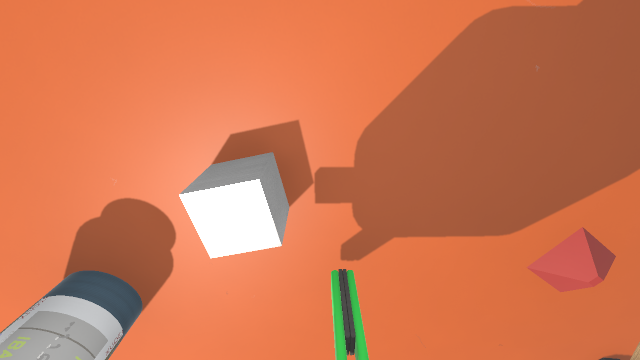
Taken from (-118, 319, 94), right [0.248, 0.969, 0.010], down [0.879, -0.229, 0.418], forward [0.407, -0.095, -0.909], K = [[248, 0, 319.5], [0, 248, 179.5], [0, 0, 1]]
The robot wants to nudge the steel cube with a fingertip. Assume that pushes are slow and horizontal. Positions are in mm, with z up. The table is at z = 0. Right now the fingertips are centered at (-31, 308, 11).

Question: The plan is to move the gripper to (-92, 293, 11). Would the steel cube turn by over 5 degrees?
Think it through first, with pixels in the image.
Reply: The push goes from (341, 277) to (266, 162).
In the image, it goes mostly up.
The center of mass is at (243, 202).
The push's line passes right of the center of mass.
Pushing up, right of the center of mass, turns it counterclockwise.
Answer: Yes
